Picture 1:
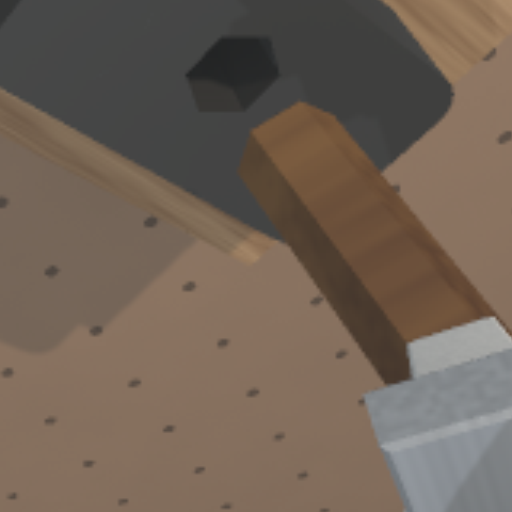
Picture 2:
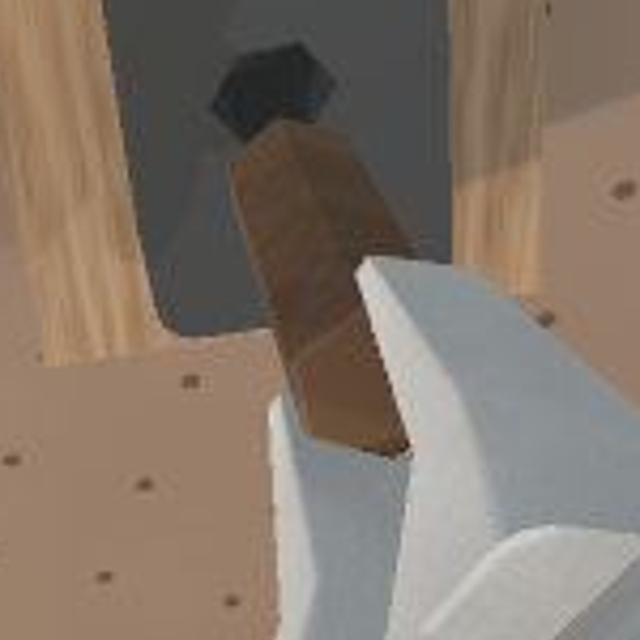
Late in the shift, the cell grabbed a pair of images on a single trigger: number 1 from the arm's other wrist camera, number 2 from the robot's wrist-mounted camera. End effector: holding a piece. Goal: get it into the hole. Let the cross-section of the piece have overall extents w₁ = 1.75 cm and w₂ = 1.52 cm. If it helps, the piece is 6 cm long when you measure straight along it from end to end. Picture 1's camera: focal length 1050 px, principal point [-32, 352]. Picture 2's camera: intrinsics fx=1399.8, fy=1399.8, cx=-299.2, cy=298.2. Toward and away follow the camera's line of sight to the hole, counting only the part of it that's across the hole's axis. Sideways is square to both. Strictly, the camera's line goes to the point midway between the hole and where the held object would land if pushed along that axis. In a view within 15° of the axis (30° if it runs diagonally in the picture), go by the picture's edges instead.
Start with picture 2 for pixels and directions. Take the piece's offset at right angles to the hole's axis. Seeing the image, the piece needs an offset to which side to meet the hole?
The right

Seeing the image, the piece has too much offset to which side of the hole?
The left

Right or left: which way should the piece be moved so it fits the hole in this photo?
right

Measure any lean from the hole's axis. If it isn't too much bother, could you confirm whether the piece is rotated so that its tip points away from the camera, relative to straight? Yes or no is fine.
Yes

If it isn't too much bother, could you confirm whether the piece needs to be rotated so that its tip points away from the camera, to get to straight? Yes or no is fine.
No
